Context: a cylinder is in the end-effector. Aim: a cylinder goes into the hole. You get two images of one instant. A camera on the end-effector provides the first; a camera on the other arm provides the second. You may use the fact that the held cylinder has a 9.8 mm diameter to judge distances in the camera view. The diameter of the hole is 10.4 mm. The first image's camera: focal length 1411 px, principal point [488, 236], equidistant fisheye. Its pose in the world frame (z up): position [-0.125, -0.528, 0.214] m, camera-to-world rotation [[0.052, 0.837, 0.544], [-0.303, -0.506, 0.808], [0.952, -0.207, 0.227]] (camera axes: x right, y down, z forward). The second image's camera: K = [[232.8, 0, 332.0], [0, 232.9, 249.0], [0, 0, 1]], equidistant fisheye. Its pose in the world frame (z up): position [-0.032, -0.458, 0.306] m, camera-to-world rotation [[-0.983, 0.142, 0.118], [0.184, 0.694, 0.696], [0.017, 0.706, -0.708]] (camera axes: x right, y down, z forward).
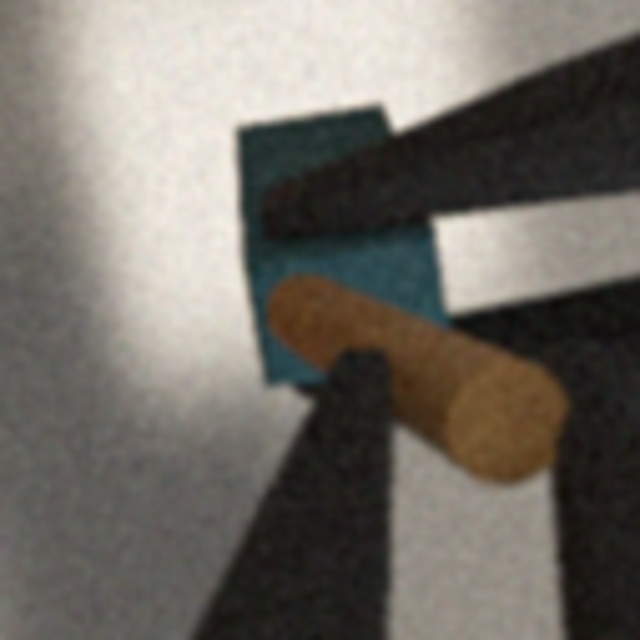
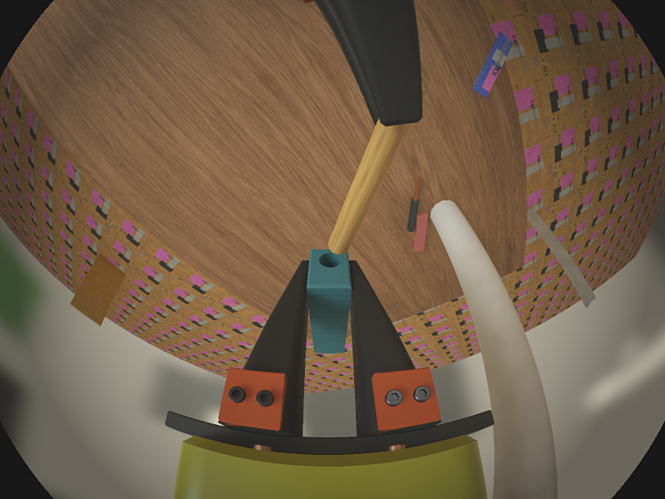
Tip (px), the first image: [304, 312]
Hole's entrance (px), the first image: [320, 315]
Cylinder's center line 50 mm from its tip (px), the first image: [417, 374]
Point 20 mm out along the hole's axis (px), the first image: [333, 383]
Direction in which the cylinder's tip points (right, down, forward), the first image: [-0.33, -0.06, 0.94]
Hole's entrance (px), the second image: [330, 259]
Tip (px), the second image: [338, 246]
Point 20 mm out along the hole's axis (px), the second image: [330, 223]
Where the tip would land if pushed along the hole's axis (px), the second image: [337, 257]
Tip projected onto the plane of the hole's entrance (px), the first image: [301, 291]
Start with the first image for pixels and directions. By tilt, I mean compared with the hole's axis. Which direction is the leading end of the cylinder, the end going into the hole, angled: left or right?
left
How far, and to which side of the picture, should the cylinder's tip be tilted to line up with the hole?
11° to the right
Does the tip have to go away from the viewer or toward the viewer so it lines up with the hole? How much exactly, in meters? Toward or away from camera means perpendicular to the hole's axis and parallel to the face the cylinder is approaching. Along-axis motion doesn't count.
Away, 0.0037 m
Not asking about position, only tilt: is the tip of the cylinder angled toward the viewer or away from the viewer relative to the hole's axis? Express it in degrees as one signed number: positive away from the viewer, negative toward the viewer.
15
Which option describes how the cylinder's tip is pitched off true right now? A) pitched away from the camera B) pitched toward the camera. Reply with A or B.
A
